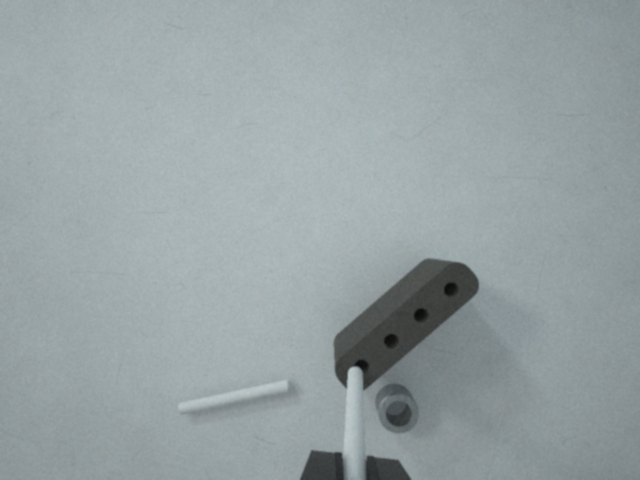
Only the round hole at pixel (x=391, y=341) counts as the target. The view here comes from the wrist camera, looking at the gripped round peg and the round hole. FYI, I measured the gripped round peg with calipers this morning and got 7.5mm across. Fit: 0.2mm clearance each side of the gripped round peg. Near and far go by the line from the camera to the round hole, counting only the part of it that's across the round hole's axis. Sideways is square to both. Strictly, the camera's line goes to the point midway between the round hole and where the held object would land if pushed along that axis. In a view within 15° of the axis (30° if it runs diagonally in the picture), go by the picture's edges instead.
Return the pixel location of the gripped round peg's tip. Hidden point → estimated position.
[355, 373]
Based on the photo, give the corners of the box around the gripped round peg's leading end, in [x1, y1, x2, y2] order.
[349, 367, 360, 378]
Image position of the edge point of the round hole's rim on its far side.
[394, 348]
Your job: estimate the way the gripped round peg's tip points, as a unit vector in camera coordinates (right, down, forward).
[0.11, -0.05, 0.99]
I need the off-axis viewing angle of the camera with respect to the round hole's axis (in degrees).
20°
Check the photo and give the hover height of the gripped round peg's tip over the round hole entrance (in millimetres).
2.8 mm
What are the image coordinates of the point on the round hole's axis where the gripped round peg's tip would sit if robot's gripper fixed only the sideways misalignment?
[392, 343]
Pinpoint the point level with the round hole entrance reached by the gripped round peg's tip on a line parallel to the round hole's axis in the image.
[354, 371]
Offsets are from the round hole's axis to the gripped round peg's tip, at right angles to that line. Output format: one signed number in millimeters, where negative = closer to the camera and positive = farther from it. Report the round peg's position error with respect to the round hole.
7.6
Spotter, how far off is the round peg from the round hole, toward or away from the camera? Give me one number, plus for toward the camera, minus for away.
-7.6 mm
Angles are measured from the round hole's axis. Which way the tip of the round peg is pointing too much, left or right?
It points too much to the right.
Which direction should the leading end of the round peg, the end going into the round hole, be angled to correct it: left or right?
left
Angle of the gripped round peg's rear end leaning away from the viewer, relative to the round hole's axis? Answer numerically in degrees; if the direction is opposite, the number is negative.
1
